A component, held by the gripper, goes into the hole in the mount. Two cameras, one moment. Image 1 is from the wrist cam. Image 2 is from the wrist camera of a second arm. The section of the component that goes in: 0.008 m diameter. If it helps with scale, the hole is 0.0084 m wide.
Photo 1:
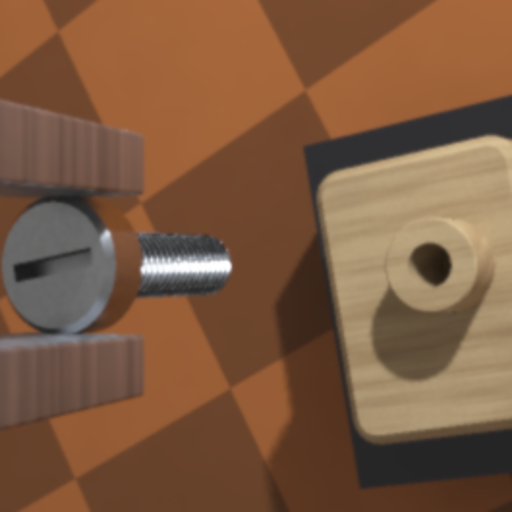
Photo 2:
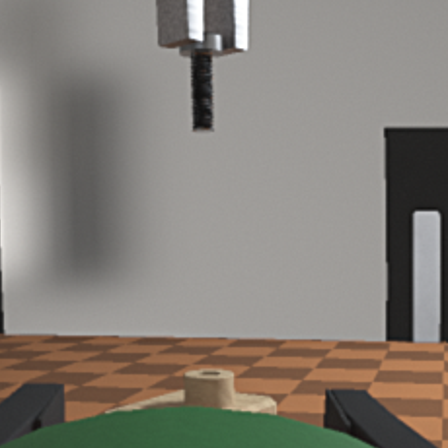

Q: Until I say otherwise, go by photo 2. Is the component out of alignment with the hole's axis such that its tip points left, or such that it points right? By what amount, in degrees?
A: 0 degrees
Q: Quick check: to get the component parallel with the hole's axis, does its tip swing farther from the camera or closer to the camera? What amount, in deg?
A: 0 degrees
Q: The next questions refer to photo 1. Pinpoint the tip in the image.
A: (205, 265)
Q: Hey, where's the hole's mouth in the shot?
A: (429, 265)
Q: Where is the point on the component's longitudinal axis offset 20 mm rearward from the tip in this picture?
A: (121, 265)
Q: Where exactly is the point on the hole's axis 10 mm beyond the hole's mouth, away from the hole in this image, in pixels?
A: (410, 265)
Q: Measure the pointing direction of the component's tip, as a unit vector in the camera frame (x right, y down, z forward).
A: [0.50, 0.00, 0.86]
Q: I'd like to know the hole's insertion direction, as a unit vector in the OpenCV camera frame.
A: [0.50, 0.00, 0.86]
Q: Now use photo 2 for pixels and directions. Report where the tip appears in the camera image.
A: (203, 131)
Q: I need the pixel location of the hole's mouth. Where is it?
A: (208, 373)
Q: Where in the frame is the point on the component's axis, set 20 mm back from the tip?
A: (201, 74)
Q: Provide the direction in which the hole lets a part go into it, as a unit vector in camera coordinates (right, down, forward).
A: [0.02, 0.99, 0.16]
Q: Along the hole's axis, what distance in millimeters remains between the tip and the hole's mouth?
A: 84.0 mm
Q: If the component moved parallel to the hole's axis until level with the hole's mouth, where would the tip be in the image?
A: (208, 373)
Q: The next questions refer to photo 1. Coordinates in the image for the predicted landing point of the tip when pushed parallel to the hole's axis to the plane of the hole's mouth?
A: (429, 265)
